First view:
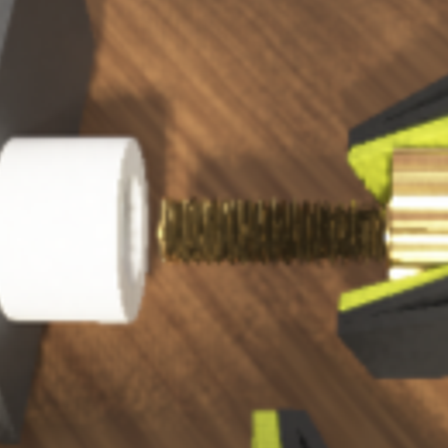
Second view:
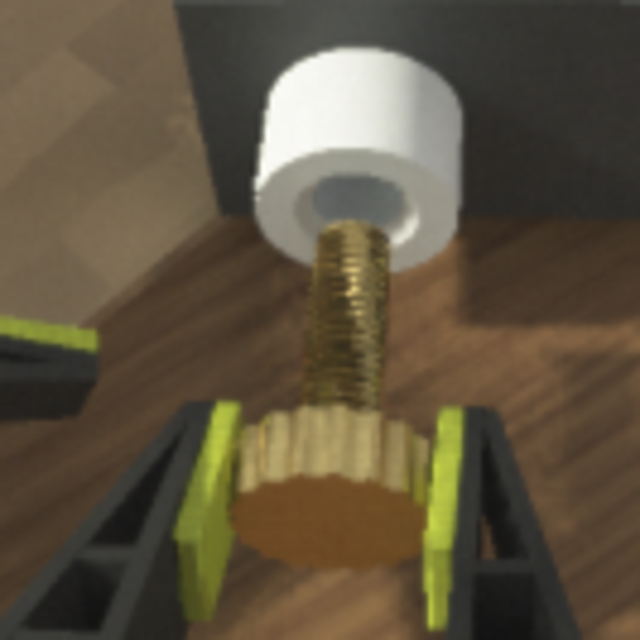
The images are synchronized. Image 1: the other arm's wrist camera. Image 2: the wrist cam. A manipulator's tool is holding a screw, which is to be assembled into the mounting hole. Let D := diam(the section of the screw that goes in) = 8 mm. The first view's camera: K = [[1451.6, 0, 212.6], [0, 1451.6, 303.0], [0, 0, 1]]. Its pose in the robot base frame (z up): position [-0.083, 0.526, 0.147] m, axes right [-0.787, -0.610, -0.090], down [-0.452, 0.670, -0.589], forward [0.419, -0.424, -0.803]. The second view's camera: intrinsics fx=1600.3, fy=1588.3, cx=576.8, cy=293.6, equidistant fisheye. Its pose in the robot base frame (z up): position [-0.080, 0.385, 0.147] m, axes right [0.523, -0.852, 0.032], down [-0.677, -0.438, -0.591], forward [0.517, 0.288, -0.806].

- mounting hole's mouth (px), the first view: [132, 230]
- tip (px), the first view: [164, 230]
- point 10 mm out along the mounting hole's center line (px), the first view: [218, 231]
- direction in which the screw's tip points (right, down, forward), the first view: [-0.99, -0.02, 0.13]
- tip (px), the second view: [354, 242]
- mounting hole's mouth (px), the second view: [356, 214]
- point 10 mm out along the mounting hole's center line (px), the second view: [349, 291]
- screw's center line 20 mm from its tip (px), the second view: [340, 407]
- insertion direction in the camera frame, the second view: [-0.02, -0.81, 0.59]
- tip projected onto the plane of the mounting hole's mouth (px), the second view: [356, 214]
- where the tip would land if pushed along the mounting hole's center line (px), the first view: [132, 230]
